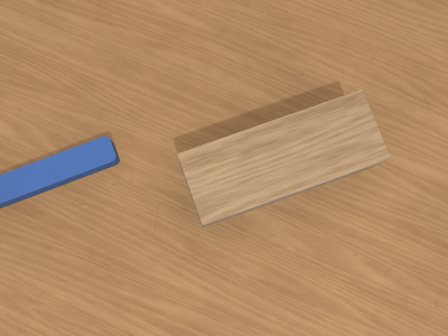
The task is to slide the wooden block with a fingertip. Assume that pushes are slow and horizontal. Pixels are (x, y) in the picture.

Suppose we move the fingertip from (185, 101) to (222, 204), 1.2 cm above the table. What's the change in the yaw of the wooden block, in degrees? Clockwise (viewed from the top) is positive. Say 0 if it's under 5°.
-28
